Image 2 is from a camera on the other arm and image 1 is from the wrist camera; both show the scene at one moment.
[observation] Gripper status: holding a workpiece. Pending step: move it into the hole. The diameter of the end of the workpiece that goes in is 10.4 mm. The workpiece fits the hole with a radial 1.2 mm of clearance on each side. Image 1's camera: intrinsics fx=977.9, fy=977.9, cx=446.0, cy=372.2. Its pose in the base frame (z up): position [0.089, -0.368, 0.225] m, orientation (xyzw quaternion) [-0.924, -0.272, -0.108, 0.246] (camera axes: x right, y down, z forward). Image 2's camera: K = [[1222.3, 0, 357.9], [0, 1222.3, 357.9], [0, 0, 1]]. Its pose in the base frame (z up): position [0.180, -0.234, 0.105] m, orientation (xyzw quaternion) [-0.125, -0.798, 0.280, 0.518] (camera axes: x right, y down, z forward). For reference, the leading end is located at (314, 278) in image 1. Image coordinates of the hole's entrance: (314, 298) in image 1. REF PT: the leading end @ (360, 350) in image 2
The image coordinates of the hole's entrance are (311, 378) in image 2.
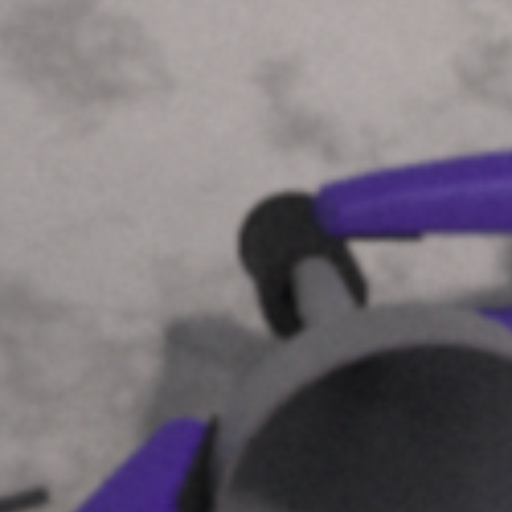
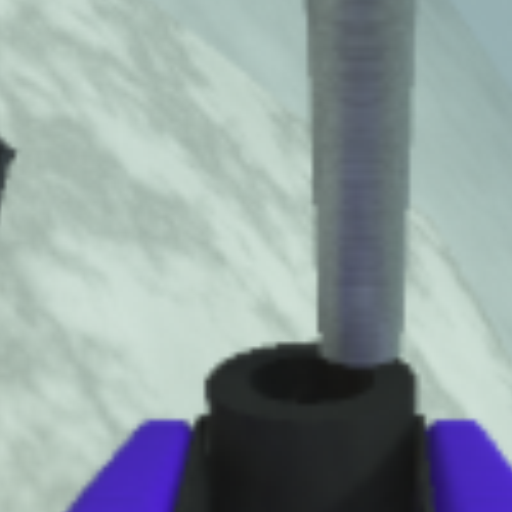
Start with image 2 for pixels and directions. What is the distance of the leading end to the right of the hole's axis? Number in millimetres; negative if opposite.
+5.0
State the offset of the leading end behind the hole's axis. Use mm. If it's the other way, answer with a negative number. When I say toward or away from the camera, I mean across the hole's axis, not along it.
+0.6
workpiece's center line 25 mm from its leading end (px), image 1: (337, 333)
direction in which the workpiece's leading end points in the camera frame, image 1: [-0.27, -0.44, 0.86]
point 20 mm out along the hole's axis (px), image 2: (308, 181)
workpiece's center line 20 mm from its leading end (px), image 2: (361, 151)
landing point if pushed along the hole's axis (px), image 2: (360, 375)
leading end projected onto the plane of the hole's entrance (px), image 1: (312, 273)
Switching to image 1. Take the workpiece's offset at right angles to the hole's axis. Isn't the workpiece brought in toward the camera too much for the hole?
Yes
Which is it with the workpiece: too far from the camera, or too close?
Too close to the camera, 4.8 mm.
